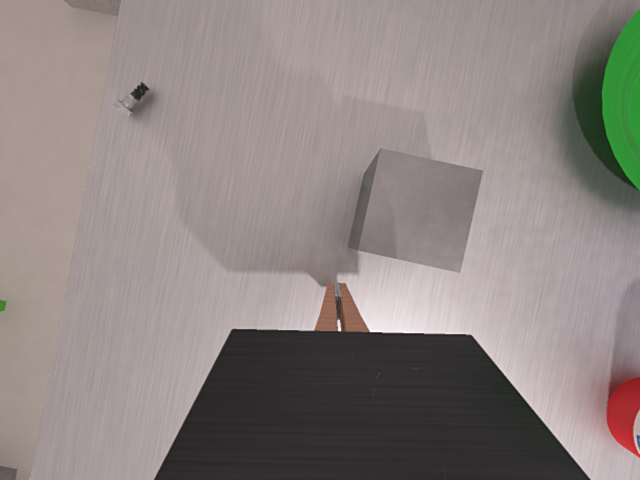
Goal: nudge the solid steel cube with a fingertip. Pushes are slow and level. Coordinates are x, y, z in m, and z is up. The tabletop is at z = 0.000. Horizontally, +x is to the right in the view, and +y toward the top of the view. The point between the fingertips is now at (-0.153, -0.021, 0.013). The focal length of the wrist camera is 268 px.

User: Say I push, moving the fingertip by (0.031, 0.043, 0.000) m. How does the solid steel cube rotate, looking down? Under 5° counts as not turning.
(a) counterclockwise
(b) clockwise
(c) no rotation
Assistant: b

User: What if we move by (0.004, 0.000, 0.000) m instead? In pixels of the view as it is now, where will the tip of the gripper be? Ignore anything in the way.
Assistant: (342, 293)
